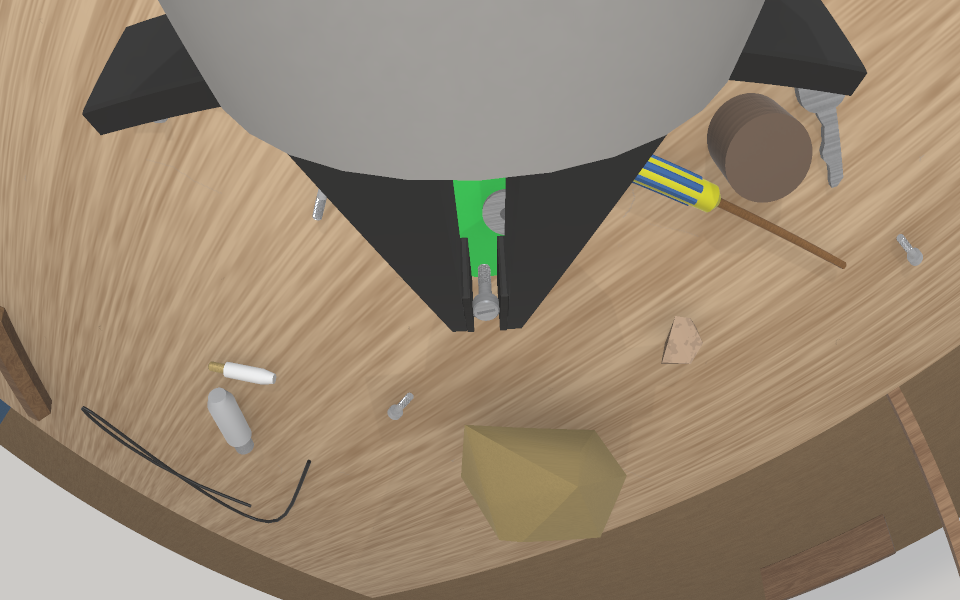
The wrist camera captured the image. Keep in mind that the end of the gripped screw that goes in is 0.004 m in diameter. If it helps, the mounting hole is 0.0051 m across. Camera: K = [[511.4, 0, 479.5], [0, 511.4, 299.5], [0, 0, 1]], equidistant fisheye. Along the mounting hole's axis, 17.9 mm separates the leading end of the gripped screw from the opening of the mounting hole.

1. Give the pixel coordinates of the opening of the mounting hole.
[507, 214]

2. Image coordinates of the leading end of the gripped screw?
[483, 268]

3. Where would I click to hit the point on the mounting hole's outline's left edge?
[500, 213]

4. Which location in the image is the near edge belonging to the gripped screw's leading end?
[484, 263]

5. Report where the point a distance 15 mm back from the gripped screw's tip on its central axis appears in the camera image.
[485, 299]

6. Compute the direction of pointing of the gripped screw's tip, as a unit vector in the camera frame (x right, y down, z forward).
[-0.02, -0.64, 0.76]

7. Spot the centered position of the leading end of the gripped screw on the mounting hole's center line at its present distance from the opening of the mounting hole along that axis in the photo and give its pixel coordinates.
[506, 244]

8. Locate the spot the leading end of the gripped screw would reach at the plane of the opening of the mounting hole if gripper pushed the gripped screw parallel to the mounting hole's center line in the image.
[487, 236]

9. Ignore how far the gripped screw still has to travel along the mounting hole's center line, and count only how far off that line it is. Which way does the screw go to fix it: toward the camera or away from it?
Toward the camera, 10 mm.

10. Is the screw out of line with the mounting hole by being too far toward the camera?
No

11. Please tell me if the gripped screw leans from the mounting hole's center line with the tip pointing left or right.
Left
